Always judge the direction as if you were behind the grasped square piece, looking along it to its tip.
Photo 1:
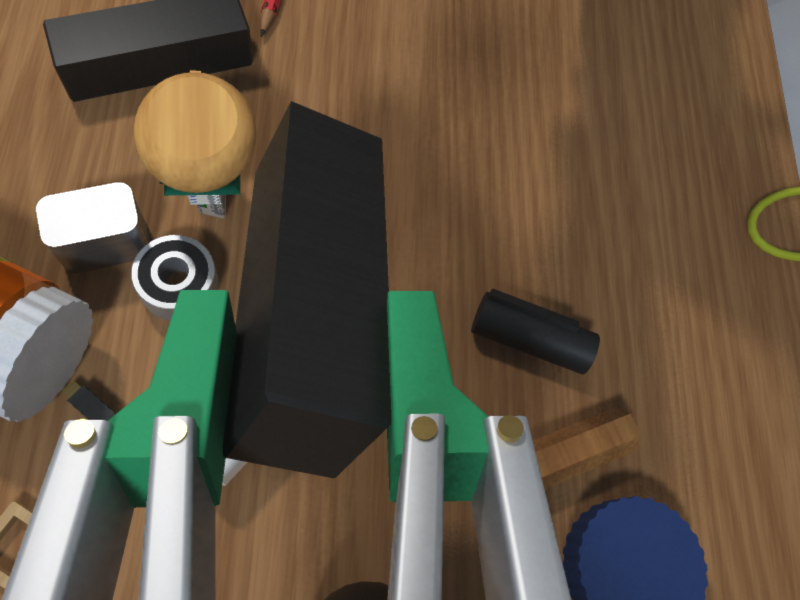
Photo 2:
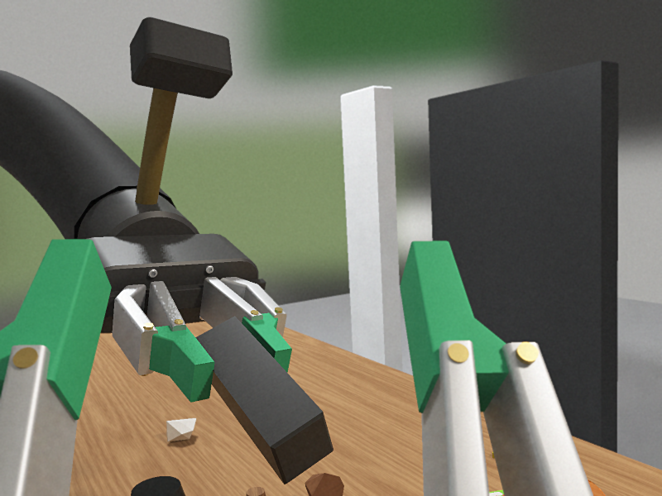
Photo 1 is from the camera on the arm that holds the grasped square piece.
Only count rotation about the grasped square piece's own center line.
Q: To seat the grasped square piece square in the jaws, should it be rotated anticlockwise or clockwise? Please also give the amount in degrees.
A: anticlockwise, 25°
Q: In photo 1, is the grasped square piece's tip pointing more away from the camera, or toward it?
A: away
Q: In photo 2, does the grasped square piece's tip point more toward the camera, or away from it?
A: toward
